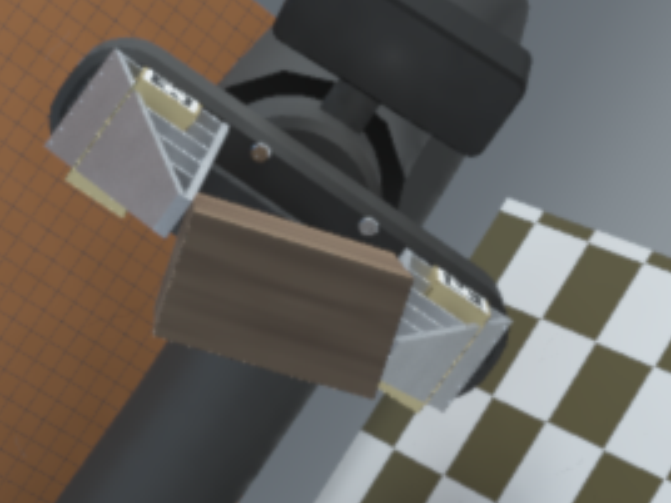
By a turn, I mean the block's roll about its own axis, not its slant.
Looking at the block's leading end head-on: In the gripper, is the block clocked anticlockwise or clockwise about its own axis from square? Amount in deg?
anticlockwise, 17°
